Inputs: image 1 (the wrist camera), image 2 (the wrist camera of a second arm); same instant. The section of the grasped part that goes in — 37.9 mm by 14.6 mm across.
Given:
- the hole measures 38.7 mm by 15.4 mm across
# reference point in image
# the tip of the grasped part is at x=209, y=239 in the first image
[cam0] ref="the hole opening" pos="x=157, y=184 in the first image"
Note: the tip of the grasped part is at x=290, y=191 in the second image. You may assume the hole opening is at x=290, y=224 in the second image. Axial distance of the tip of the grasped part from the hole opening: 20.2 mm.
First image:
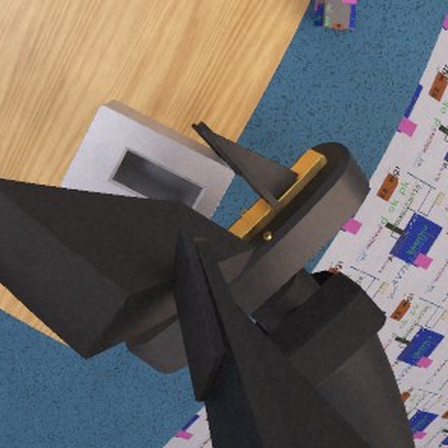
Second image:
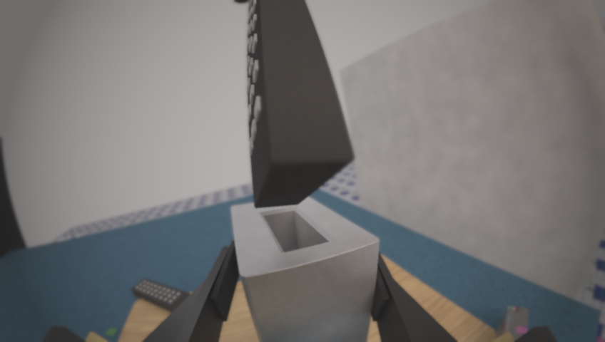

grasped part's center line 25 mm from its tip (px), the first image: x=192, y=242
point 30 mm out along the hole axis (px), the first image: x=157, y=202
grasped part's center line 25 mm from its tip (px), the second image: x=279, y=106
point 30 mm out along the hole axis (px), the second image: x=283, y=146
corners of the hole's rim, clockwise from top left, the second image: x=262, y=212, x=294, y=207, x=330, y=238, x=284, y=249
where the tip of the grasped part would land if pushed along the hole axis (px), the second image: x=297, y=263
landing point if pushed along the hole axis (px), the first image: x=204, y=224

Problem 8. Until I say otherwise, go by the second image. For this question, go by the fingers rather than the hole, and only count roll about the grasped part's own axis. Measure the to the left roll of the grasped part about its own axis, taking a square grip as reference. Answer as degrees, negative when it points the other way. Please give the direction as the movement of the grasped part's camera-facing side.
34

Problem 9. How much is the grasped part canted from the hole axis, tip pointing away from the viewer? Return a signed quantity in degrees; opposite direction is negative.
-27

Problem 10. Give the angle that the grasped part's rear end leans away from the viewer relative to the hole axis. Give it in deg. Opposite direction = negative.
27

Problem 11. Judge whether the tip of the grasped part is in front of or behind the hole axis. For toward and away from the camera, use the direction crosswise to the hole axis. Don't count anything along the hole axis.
in front

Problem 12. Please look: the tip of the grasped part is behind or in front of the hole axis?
in front

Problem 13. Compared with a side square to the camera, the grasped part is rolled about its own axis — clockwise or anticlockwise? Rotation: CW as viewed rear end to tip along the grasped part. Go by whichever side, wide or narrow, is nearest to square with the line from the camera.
anticlockwise

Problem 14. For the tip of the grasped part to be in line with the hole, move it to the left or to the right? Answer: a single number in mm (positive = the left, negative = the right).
1

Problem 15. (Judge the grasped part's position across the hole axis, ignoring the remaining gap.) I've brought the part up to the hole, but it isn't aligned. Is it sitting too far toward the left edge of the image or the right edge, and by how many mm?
The right edge, 1 mm

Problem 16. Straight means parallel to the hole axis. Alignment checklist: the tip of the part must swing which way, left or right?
left

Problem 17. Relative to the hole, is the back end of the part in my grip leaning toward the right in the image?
No

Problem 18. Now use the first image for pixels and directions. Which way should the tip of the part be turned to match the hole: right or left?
Left
